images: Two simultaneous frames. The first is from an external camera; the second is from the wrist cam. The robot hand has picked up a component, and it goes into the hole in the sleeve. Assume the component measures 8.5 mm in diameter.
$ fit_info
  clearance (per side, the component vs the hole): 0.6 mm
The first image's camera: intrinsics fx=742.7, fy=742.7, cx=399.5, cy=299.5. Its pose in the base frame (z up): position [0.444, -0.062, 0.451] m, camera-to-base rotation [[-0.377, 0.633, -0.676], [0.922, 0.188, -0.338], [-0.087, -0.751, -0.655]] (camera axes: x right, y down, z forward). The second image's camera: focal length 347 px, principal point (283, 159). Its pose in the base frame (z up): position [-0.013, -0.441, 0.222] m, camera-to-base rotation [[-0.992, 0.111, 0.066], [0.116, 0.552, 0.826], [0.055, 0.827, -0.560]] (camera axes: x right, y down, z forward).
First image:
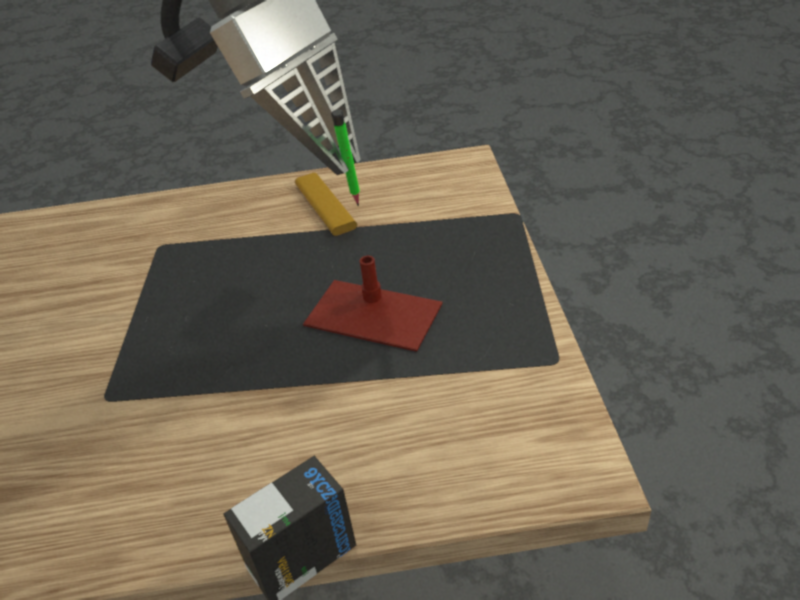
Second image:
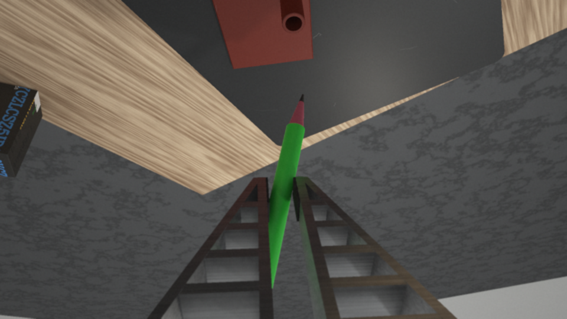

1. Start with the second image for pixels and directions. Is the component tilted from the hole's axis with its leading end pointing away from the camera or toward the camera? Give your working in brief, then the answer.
If it were straight, the component would be seen about 46° from end-on
It's seen about 52° from end-on
Its rear end leans 52 - 46 = 6° away from the camera, so its leading end points toward the camera
Answer: toward

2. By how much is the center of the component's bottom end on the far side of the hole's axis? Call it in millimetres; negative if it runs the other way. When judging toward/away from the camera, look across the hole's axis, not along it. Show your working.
The second image: leading end at (303, 94), hole at (293, 23)
The first image: leading end at (358, 206), hole at (366, 259)
Let g be the gap along the axis, d the offset away from the second image's camera, and s the offset to the right in the second image
s ≈ 0.5 mm
In the second image it looks 31.7 mm out along the axis: 0.57 g + 0.82 d = 31.7
In the first image it looks 45.8 mm out along the axis: 0.79 g - 0.29 d + 0.53 s = 45.8
Solving: g = 57.2 mm, d = -1.1 mm
Answer: -1.1

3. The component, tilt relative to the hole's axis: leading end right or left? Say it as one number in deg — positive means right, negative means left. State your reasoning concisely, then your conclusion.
Leading end at (303, 94)
50 mm back along its center line: (281, 190)
If it were straight, that would be at (313, 185)
The difference has a component of 32.8 px left
At about 2.47 px/mm, that's 32.8 / 2.47 = 13.3 mm
Its rear end leans asin(13.3 / 50) = 15° that way, so its leading end points right
Answer: 15

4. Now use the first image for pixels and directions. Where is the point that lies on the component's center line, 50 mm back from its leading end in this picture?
(348, 165)

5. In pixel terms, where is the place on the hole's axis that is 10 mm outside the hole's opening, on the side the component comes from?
(365, 251)

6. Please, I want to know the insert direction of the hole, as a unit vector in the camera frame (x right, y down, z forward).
[0.09, 0.75, 0.65]

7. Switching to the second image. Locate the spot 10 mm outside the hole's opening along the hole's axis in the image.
(294, 34)

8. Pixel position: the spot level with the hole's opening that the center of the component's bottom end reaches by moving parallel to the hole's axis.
(294, 22)

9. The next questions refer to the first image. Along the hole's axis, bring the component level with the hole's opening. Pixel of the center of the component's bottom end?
(366, 259)

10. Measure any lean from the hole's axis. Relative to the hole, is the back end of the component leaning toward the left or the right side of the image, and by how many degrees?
Toward the left side, 3 degrees

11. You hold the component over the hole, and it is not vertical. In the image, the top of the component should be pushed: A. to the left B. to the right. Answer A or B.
B
